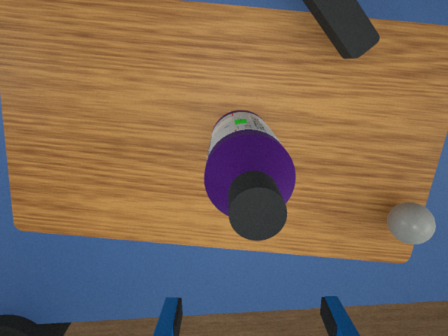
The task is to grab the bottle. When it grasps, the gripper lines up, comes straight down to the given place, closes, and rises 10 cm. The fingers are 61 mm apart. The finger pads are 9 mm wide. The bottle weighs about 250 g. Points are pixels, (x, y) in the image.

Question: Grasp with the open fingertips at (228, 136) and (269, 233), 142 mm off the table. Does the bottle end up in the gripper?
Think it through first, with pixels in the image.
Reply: Way in: clear.
The fingers overlap it by 24 mm from their tips.
Width at the pads: 27 mm
Once gripped, the pads press on it head-on.
Weight: about 250 g
Center of mass: (244, 158), 0 mm horizontally from the middle of where it's gripped
The pads can hold that.
Answer: Yes
